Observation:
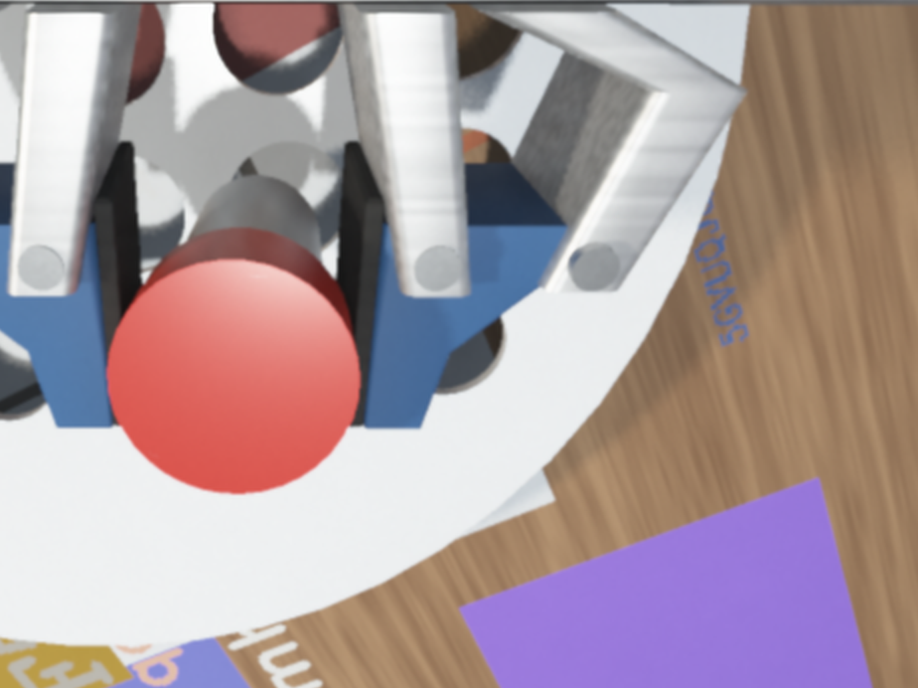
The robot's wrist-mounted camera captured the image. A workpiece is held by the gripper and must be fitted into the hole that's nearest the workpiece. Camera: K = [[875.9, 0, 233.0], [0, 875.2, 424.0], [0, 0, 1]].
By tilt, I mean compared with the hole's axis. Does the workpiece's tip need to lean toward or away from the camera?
It needs to lean toward the camera.
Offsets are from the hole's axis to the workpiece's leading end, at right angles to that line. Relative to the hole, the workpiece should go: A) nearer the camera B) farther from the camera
A
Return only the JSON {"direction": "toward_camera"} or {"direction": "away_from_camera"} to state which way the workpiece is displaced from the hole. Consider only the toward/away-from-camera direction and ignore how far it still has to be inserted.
{"direction": "away_from_camera"}
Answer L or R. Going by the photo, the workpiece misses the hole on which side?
L
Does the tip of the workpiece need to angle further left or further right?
Further left
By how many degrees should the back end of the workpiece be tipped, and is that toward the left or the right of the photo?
2°, toward the right.
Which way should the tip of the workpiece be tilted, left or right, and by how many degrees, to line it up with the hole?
Left, 2 degrees
